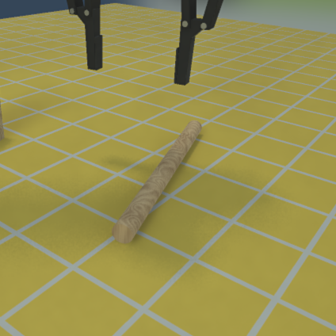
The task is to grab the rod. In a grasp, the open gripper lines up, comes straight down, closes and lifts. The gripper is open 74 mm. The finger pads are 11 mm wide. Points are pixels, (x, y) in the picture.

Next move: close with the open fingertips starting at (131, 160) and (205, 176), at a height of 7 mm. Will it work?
Yes
